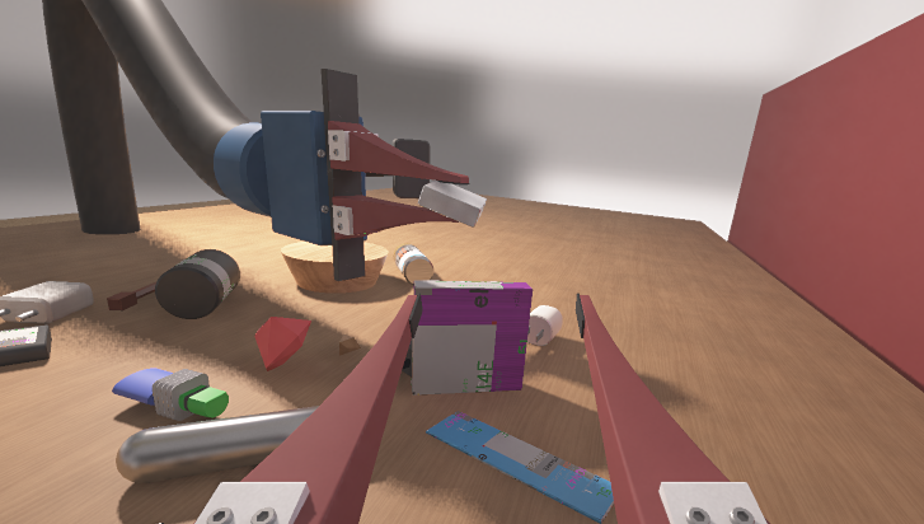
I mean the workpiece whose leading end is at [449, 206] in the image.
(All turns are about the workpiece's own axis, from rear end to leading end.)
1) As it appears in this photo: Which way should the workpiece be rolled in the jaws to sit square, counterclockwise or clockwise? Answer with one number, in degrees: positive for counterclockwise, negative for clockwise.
19

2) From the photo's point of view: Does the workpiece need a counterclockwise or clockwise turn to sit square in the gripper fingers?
Counterclockwise
